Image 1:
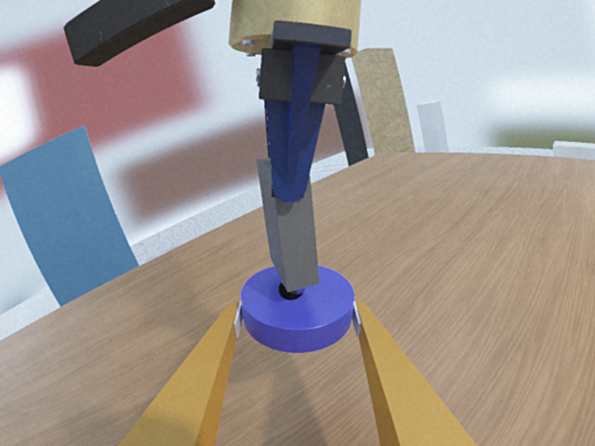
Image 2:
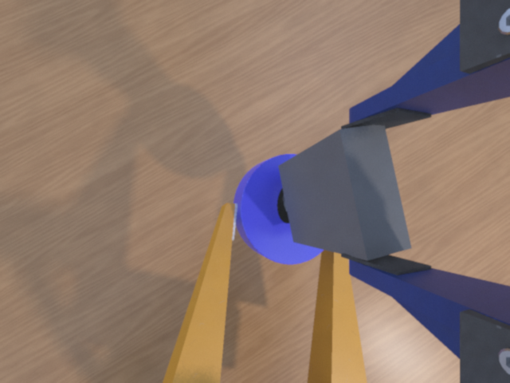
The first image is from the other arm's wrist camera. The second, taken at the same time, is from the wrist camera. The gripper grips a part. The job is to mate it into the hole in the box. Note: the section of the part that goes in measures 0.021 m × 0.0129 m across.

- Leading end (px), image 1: x=294, y=285
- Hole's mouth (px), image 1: x=291, y=288
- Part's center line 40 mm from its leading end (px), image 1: x=286, y=216
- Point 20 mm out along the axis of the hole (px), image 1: x=290, y=255
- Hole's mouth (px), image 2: x=288, y=203
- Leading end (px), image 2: x=292, y=201
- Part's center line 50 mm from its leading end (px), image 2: x=344, y=194
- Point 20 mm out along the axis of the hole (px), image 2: x=307, y=203
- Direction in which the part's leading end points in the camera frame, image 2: [-0.23, 0.09, 0.97]
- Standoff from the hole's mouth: 0.9 mm
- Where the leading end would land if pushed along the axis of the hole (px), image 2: x=292, y=201
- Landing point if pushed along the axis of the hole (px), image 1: x=294, y=287
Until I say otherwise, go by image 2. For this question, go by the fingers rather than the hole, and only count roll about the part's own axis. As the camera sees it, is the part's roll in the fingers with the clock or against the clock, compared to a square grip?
against the clock
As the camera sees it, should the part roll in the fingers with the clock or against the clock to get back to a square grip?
with the clock
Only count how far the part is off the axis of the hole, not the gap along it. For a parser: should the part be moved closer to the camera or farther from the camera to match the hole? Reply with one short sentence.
It should be moved closer to the camera.
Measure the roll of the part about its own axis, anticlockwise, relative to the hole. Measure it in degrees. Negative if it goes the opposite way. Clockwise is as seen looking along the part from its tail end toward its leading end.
17
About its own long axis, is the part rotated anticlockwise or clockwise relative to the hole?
Anticlockwise
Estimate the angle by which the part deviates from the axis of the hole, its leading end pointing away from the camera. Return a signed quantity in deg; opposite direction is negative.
6
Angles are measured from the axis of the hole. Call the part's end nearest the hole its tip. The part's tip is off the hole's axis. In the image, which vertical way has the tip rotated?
Down
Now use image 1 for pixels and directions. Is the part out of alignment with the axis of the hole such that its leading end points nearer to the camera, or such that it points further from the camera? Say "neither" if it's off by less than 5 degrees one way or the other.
neither
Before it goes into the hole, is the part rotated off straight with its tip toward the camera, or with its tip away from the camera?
It's rotated with its tip toward the camera.
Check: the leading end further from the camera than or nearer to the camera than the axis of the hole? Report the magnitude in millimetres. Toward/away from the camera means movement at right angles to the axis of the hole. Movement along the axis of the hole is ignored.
Further, 1.0 mm
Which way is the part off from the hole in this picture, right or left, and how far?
Right, 1.9 mm
